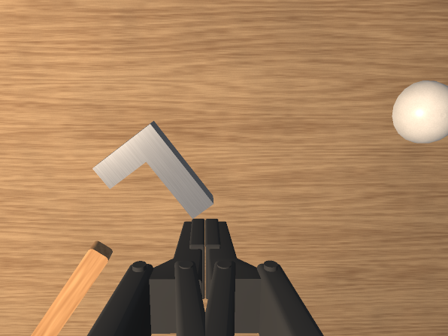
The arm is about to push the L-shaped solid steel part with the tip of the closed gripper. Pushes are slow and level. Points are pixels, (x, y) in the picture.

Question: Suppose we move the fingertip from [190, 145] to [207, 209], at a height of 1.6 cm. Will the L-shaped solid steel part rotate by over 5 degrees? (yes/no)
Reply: yes
